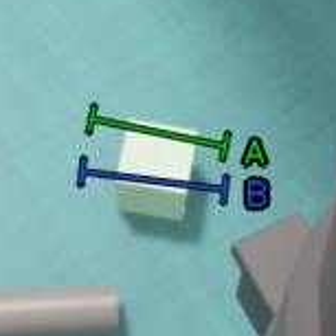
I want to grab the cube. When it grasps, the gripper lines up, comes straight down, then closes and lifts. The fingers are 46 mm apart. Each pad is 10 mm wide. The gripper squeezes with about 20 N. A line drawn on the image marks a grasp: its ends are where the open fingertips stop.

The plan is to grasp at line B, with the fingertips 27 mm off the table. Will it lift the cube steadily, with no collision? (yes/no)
no
